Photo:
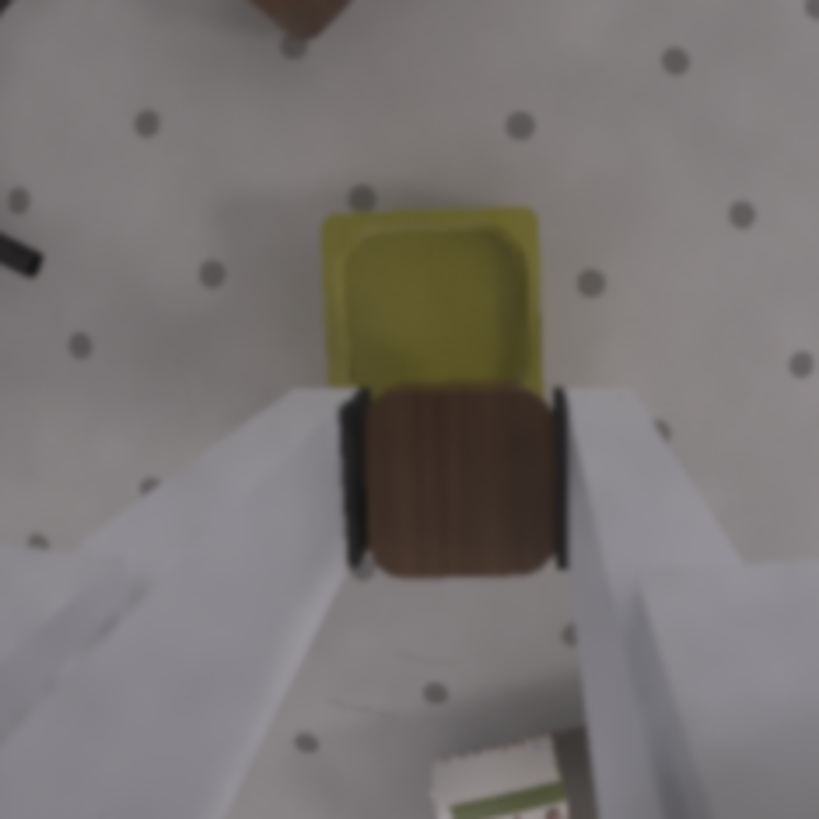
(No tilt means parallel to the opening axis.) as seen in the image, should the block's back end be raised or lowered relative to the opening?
it should be lowered.

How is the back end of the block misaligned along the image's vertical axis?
Tilted up

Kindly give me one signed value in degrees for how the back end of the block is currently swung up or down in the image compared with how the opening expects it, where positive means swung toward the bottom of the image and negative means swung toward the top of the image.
-7°

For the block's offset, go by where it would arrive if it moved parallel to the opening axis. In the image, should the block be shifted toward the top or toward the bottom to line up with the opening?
Toward the top

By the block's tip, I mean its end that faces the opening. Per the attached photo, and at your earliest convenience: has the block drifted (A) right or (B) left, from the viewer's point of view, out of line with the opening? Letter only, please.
A

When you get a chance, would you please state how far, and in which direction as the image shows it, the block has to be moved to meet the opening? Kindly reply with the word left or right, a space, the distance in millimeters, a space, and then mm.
left 4.4 mm

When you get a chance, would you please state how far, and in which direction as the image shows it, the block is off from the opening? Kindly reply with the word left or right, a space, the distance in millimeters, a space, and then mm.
right 4.4 mm
